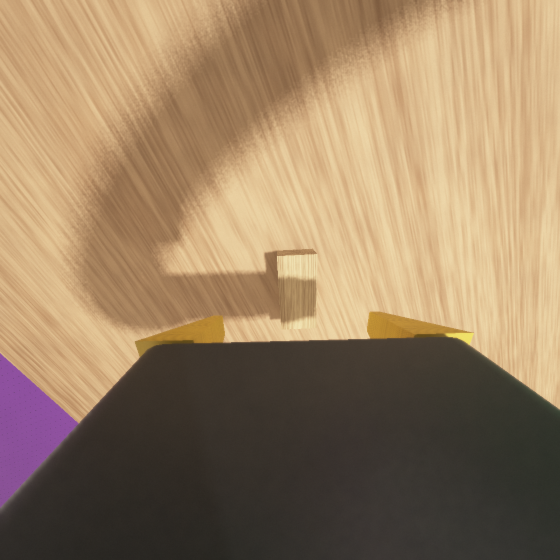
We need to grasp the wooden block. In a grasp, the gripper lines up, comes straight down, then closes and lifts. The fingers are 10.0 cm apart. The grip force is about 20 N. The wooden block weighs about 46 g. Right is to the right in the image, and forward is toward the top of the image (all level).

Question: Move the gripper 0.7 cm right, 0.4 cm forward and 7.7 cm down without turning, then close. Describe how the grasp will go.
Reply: It's held firmly, and lifts cleanly.

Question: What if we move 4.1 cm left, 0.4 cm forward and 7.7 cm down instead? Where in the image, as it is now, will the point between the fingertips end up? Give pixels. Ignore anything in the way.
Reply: (250, 280)

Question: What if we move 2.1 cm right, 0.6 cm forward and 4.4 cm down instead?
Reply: (315, 290)

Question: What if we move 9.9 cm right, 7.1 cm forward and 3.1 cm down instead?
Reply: (432, 214)

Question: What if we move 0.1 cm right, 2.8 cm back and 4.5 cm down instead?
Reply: (292, 323)

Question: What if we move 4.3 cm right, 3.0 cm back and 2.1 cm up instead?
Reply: (364, 380)

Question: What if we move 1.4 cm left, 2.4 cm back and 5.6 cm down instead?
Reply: (277, 313)

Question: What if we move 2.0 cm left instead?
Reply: (266, 323)

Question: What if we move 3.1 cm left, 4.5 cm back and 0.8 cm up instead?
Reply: (252, 382)
